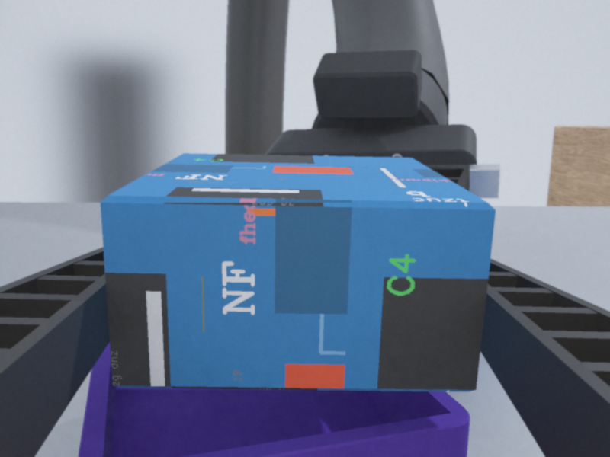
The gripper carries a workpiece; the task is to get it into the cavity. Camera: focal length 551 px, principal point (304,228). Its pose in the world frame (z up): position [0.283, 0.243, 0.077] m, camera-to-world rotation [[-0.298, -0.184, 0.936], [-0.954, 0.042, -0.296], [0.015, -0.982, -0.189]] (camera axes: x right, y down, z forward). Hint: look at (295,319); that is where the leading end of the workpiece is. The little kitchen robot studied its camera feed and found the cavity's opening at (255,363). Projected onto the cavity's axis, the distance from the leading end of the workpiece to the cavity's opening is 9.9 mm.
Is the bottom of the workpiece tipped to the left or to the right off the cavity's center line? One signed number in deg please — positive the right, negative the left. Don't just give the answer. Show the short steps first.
Bottom at (295,319)
30 mm back along its center line: (298,183)
If it were straight, that would be at (297,182)
The difference has a component of 0.7 px to the right
At about 4.85 px/mm, that's 0.7 / 4.85 = 0.1 mm
Its back end leans asin(0.1 / 30) = 0° that way
So: 0
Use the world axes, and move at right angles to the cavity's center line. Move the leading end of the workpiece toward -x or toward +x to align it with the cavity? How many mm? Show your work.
Move to the right ≈ -8.8 mm, along [-0.25, -0.97, 0.00]
Move away from the viewer ≈ -0.7 mm, along [0.97, -0.25, 0.00]
x: -8.8 × -0.25 + -0.7 × 0.97 = 1.5 mm
So: +x, 1.5 mm
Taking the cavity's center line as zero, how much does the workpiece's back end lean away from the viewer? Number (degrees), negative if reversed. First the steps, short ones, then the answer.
Bottom at (295,319)
30 mm back along its center line: (298,183)
If it were straight, that would be at (297,182)
The difference has a component of 0.9 px toward the viewer
At about 0.56 px/mm, that's 0.9 / 0.56 = 1.6 mm
Its back end leans asin(1.6 / 30) = 3° that way, so its bottom points away from the viewer
So: -3
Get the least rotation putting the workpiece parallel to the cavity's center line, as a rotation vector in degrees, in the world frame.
[1, 3, 0]
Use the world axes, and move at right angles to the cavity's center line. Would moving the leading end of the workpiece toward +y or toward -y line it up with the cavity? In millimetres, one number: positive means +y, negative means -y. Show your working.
Move to the right ≈ -8.8 mm, along [-0.25, -0.97, 0.00]
Move away from the viewer ≈ -0.7 mm, along [0.97, -0.25, 0.00]
y: -8.8 × -0.97 + -0.7 × -0.25 = 8.7 mm
So: +8.7
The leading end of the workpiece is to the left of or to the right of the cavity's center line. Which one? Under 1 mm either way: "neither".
right
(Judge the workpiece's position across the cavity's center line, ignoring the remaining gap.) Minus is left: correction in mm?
-8.8 mm
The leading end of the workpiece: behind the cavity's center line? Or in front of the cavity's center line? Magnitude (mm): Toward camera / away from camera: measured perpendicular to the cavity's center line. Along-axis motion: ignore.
behind, 0.7 mm
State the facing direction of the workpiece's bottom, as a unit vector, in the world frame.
[0.06, -0.01, -1.00]
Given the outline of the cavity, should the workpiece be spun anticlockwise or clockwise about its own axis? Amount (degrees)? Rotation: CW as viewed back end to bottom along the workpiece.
anticlockwise, 16°
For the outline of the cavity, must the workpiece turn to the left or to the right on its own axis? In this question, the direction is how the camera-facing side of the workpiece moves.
right
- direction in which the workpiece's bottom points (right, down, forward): [-0.02, 0.97, 0.24]
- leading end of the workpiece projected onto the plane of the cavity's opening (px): (295,362)
